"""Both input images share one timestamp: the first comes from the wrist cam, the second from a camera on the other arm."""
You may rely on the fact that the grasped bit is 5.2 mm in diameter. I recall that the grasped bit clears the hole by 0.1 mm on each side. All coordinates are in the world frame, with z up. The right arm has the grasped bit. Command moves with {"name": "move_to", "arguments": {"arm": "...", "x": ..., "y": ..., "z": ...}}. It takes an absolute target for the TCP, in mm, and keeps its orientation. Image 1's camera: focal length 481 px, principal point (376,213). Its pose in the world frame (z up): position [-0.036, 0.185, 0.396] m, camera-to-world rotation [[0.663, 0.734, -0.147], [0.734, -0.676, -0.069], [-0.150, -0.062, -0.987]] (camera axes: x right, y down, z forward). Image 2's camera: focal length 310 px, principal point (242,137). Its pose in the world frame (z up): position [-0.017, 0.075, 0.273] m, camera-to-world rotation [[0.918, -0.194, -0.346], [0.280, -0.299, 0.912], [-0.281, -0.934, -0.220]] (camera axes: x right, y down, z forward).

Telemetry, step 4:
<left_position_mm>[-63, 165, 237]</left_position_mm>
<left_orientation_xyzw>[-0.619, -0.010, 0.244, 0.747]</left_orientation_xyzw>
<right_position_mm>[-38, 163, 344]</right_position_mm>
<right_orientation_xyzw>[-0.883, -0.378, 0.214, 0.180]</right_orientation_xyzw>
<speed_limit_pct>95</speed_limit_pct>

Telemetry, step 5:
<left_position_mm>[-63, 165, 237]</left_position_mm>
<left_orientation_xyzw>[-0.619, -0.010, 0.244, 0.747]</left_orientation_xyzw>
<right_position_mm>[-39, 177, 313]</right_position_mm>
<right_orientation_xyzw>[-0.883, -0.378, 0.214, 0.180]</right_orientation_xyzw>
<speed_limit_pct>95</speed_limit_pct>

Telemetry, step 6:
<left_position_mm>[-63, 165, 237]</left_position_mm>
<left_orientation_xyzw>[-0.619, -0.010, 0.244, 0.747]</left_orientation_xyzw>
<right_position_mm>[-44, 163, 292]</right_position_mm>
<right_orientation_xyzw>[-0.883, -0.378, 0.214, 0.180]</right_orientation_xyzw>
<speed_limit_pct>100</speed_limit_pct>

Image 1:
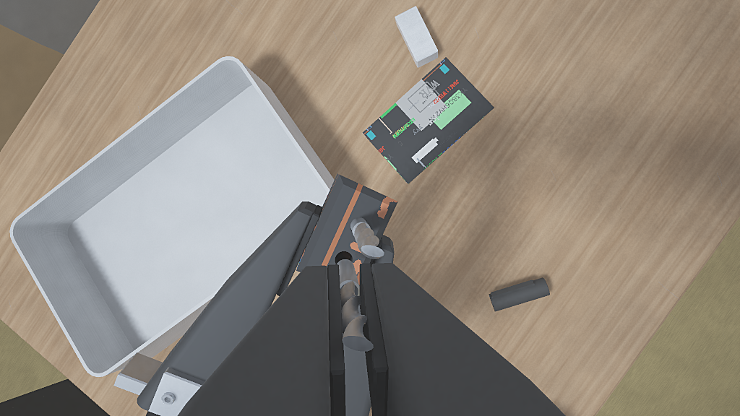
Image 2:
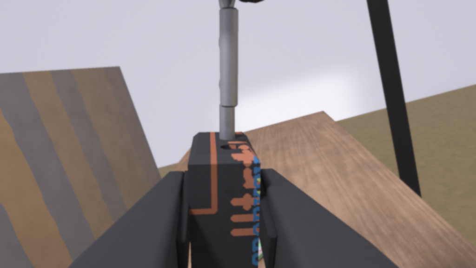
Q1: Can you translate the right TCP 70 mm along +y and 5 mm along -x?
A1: {"name": "move_to", "arguments": {"arm": "right", "x": -49, "y": 233, "z": 292}}
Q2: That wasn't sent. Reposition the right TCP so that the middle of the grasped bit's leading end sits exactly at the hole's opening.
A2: {"name": "move_to", "arguments": {"arm": "right", "x": -47, "y": 162, "z": 280}}
